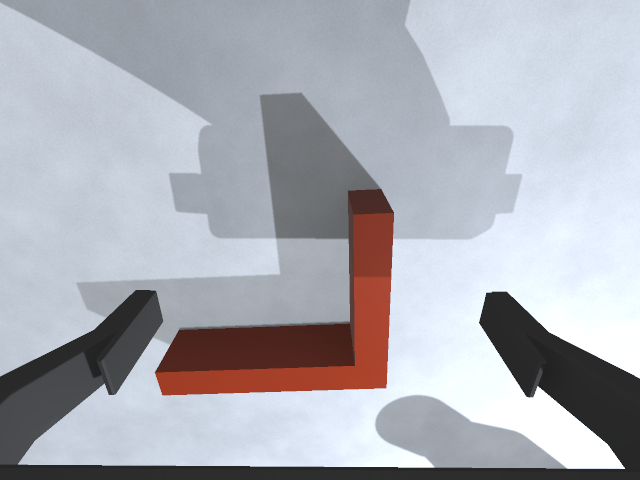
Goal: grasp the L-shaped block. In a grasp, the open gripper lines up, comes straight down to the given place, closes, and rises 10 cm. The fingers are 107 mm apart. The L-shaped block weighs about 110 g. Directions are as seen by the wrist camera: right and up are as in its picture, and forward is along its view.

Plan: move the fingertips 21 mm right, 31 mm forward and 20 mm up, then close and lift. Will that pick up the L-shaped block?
No.

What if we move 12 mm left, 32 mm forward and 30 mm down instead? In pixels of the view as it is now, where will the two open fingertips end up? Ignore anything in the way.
(167, 362) and (419, 363)
